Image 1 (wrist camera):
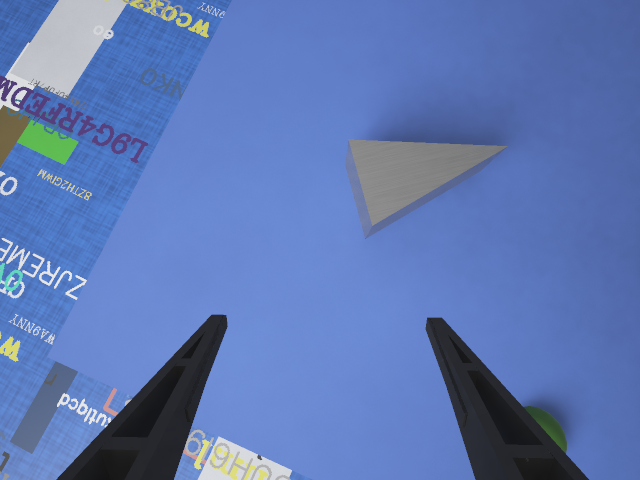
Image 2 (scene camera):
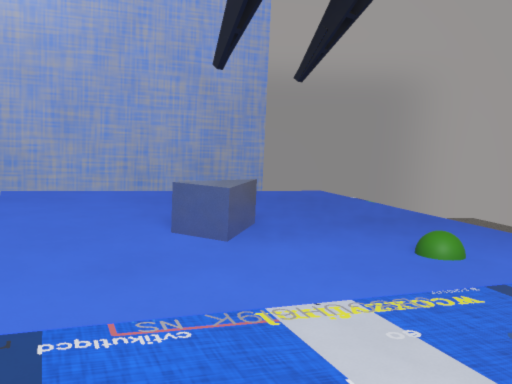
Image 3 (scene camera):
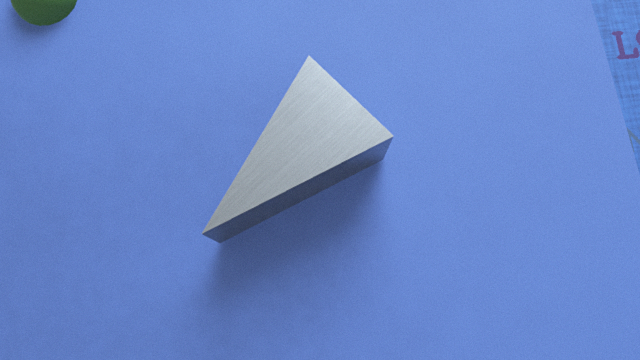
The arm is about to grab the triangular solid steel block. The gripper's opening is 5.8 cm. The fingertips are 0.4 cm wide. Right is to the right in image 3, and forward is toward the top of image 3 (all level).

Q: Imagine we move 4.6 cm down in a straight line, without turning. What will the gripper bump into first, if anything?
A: Nothing
